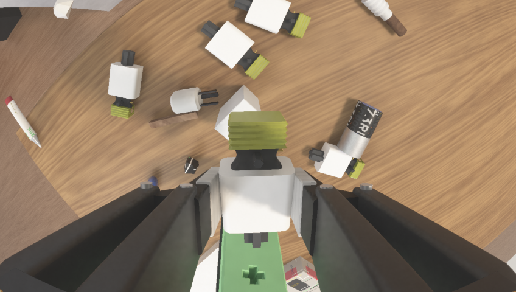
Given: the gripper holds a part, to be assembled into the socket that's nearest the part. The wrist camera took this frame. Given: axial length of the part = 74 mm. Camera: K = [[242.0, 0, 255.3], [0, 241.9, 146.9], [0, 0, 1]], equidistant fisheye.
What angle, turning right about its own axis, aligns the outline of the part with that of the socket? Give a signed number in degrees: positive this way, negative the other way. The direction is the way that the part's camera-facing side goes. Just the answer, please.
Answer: -1

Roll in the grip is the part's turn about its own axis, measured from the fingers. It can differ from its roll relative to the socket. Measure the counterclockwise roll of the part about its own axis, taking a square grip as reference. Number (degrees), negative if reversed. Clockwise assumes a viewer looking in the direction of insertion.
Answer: 4

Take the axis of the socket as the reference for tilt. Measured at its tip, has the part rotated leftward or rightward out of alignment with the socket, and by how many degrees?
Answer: Rightward, 12°

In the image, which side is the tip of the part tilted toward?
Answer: Right

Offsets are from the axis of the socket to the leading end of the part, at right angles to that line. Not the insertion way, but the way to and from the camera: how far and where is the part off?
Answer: 4.3 mm too far from the camera

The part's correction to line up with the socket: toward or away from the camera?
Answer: Toward
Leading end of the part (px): (255, 240)
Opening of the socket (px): (253, 274)
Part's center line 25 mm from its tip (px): (256, 206)
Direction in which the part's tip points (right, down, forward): [-0.01, 0.92, 0.40]
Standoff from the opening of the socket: 27.8 mm
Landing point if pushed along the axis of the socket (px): (246, 267)
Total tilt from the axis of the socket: 12°
